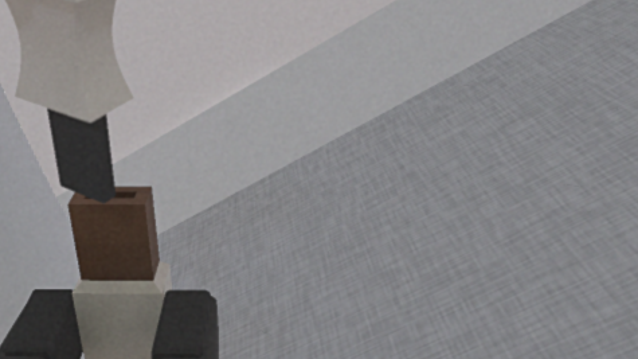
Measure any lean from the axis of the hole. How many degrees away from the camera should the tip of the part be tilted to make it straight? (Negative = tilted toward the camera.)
-7°
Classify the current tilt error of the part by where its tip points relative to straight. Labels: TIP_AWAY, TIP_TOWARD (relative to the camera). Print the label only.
TIP_AWAY
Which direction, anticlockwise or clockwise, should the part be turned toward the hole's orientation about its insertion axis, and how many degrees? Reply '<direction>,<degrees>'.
anticlockwise,30
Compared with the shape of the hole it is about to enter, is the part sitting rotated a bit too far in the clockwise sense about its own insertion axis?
Yes
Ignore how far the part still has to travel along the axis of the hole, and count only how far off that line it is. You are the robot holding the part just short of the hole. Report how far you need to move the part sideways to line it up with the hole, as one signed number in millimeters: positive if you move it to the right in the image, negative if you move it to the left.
+3.3 mm
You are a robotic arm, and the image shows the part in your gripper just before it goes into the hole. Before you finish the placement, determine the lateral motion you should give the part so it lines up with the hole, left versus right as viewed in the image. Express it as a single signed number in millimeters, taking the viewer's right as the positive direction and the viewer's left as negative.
+3.3 mm
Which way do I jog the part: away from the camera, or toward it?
away
